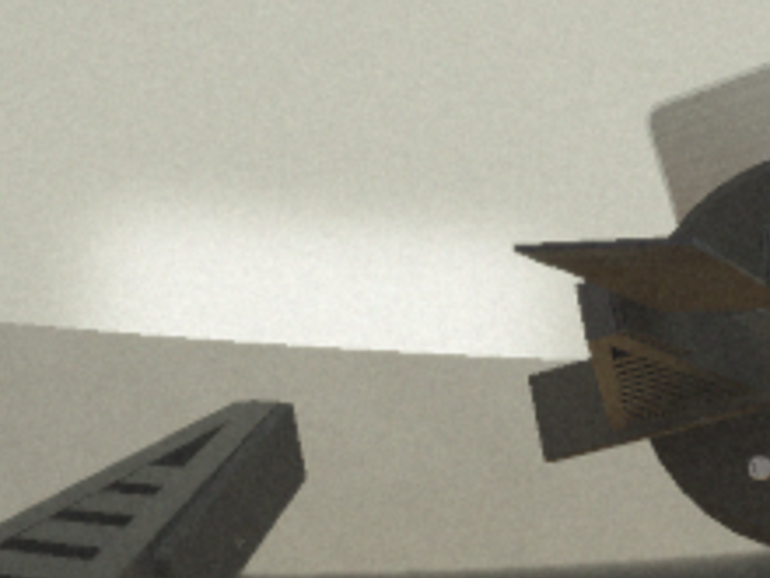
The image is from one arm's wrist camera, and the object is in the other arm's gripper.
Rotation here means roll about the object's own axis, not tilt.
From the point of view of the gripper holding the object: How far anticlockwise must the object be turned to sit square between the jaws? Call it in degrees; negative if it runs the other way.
-14
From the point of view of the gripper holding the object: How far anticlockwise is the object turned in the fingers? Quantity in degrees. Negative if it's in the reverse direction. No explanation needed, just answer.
14
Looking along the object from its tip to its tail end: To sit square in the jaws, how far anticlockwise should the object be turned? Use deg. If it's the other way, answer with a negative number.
14
